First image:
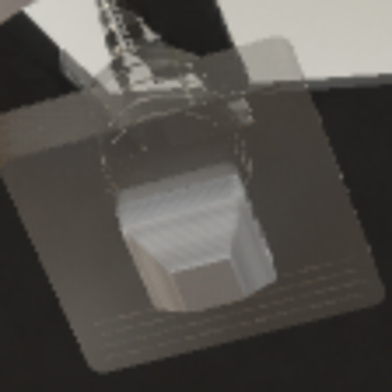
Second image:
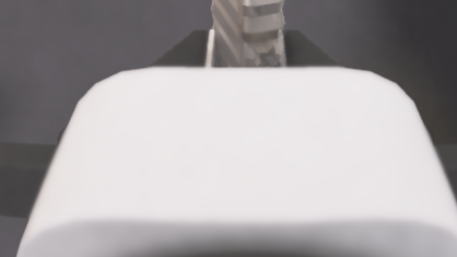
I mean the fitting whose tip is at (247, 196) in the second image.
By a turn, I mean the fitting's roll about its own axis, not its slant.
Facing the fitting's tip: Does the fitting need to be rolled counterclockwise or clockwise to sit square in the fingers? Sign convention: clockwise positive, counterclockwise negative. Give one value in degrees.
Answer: -19
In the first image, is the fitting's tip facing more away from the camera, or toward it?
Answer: toward
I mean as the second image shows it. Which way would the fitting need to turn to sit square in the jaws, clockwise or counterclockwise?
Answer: clockwise
